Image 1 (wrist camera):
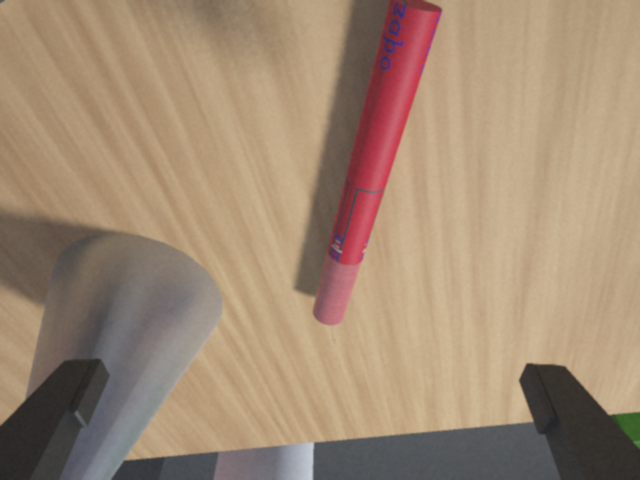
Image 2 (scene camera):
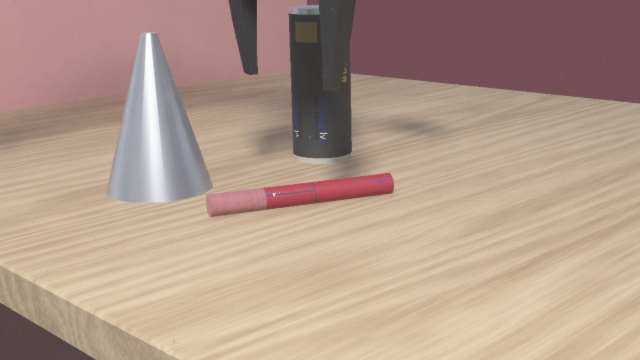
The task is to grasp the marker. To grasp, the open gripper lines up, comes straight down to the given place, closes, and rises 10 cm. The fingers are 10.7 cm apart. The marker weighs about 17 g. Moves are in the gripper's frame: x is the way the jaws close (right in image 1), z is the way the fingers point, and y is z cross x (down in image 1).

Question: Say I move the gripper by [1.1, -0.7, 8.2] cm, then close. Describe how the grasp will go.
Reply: It's held firmly, and lifts cleanly.
